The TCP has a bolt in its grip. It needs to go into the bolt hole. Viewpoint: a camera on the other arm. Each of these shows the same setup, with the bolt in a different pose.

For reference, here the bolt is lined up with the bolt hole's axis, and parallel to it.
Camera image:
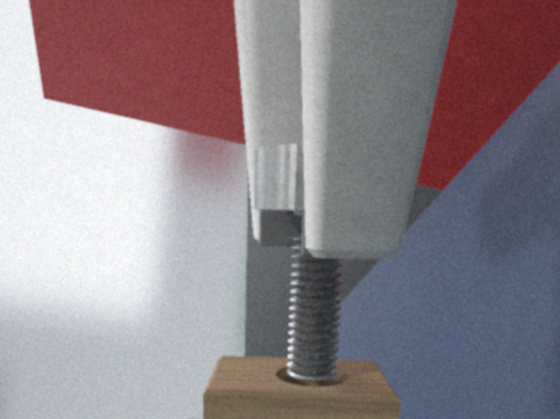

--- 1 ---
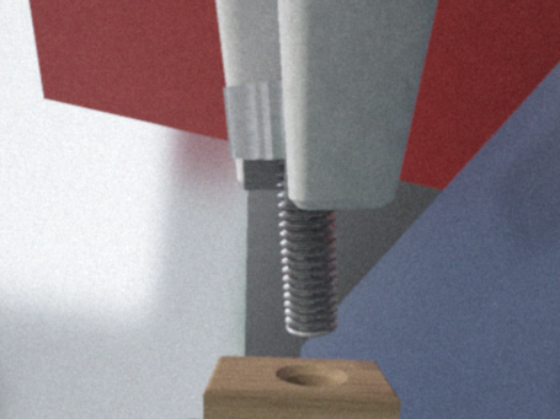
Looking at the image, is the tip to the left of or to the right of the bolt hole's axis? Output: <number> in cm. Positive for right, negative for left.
-0.06
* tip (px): (311, 327)
